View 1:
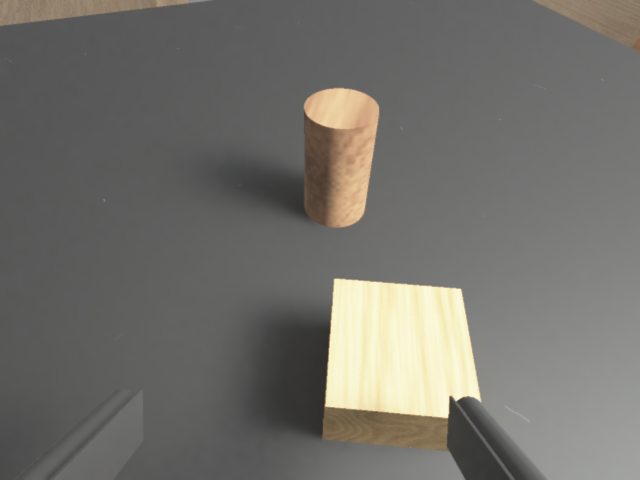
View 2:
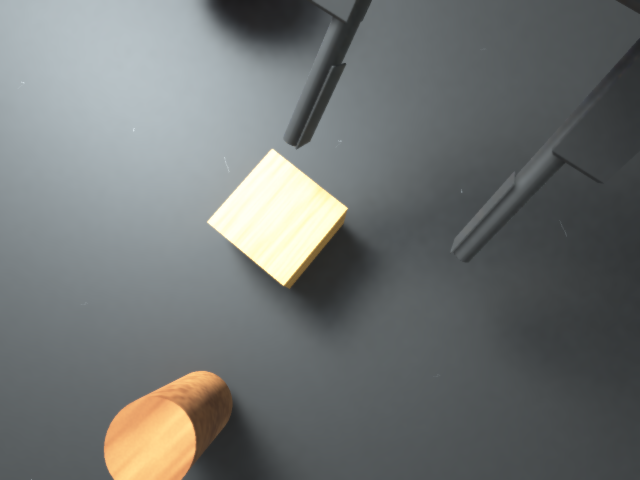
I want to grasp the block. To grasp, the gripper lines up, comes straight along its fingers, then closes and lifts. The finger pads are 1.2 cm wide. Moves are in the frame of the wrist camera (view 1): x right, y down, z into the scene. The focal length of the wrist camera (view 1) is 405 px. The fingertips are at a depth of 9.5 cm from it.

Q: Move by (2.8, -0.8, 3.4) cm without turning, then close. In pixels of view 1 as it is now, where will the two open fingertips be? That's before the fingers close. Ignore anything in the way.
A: (279, 341) and (502, 346)

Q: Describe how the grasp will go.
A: It's held firmly, and lifts cleanly.

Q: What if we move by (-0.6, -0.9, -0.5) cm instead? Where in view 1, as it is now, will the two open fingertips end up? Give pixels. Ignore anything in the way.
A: (108, 384) and (429, 391)

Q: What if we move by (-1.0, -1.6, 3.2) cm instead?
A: (157, 318) and (385, 324)
